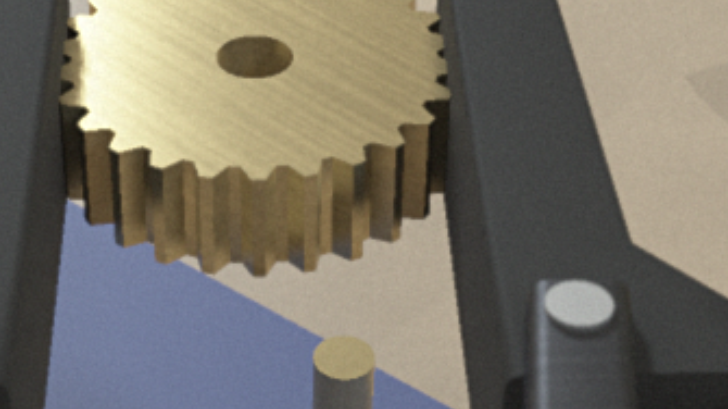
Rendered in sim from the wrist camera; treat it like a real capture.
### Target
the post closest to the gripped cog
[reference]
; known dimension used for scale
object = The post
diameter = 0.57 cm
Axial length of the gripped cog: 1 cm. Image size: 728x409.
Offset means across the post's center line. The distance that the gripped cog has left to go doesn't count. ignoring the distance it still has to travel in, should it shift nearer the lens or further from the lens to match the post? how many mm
nearer the lens, 2.6 mm

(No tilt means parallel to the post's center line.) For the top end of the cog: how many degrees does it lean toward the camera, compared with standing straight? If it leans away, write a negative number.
-3°

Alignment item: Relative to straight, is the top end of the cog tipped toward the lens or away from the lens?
The top end is tipped 3° away from the lens.

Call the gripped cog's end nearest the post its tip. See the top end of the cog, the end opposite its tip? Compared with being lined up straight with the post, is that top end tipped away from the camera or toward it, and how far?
Away from the camera, 3 degrees.

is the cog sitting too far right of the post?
no
